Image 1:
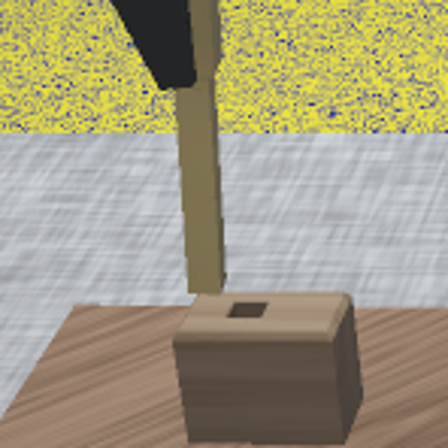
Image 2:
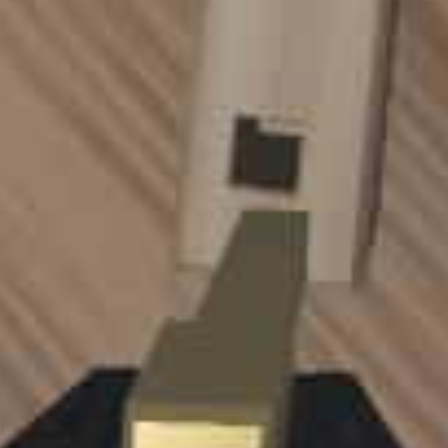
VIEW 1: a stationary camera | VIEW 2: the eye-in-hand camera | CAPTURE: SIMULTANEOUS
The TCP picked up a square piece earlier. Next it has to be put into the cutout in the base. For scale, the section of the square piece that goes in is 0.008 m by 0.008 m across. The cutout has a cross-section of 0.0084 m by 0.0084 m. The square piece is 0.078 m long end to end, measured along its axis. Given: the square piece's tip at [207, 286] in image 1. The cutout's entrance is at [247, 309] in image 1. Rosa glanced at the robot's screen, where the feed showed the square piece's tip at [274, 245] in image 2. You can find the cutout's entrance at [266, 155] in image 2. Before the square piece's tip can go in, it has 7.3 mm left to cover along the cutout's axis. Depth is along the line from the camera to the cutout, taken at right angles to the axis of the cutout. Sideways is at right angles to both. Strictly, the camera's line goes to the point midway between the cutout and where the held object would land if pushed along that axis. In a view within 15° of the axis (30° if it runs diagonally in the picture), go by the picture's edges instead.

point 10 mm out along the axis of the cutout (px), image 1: [241, 270]
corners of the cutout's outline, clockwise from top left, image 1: [234, 301], [268, 301], [260, 316], [226, 316]
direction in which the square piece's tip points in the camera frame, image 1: [-0.03, 0.77, 0.64]
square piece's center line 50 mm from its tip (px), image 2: [233, 373]
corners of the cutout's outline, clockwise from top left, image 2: [237, 116], [303, 124], [295, 194], [229, 185]
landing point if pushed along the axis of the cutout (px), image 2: [282, 226]
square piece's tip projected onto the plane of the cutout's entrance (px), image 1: [211, 314]
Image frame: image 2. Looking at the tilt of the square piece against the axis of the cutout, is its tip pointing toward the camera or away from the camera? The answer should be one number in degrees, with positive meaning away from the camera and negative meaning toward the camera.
6
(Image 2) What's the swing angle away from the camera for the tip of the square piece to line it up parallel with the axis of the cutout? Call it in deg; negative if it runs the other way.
-6
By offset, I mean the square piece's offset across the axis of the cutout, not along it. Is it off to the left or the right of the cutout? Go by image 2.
right
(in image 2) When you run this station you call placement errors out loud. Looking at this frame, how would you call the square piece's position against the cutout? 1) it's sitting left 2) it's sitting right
2
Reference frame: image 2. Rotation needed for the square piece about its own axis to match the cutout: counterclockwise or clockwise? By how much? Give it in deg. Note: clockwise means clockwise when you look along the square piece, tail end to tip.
clockwise, 4 deg
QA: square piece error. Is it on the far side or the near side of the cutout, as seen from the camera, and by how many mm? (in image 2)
Far side, 7 mm
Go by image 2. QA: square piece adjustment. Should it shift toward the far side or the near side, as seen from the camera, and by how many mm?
Near side, 7 mm
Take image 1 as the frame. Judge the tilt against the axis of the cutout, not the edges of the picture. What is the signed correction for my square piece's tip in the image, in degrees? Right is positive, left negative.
4°
